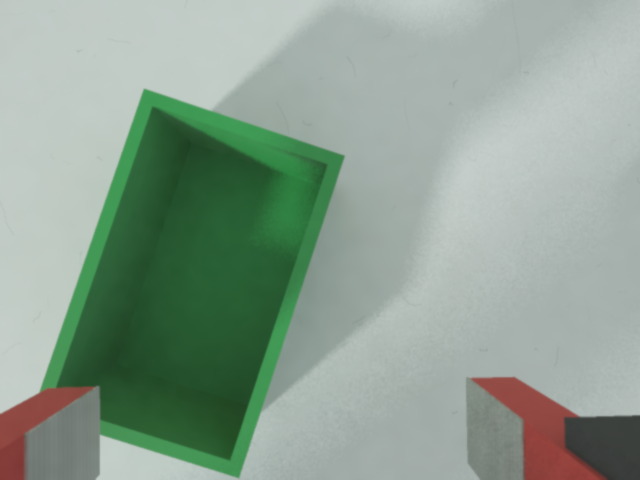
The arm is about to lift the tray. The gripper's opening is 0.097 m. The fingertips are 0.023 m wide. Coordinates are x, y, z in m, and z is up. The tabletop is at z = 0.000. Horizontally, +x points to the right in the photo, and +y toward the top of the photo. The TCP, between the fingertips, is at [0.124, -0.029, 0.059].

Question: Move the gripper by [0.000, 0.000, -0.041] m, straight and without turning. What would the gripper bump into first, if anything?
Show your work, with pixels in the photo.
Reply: Path of the gripper's tip: [285, 424] to [290, 380]
Height above the table: 0.059 m to 0.018 m
After 0.010 m, a finger hits the tray at [115, 424].
Answer: The tray
